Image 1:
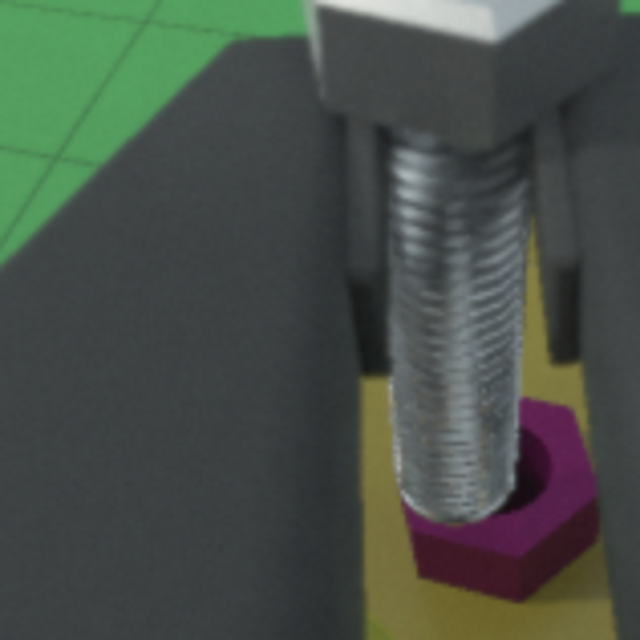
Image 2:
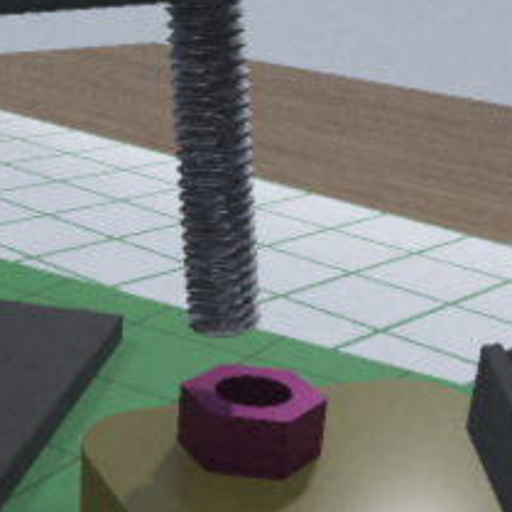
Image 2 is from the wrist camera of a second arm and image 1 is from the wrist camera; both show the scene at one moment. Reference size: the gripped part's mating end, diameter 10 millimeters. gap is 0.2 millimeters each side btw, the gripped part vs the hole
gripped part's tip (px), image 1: (454, 474)
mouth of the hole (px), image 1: (494, 467)
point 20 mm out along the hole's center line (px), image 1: (486, 325)
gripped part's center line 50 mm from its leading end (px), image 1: (453, 59)
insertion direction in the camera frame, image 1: [0.03, 0.78, 0.62]
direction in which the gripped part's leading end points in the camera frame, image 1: [-0.02, 0.70, 0.71]
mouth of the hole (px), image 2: (253, 390)
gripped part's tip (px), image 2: (224, 325)
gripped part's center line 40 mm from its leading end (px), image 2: (205, 11)
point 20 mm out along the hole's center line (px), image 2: (267, 244)
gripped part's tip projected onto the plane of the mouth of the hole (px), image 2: (220, 374)
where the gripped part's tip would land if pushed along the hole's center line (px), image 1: (459, 520)
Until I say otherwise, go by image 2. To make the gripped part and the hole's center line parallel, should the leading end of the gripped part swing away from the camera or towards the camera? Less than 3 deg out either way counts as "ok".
ok
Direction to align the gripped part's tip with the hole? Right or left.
right
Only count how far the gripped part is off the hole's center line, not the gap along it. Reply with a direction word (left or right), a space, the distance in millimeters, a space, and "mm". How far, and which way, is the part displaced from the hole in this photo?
left 5 mm
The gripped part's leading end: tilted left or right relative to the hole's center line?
right
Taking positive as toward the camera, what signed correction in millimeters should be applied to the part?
+4 mm
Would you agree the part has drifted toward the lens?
No
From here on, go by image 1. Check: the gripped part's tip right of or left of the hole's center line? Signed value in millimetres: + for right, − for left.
-3
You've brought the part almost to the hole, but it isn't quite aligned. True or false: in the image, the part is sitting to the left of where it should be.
True
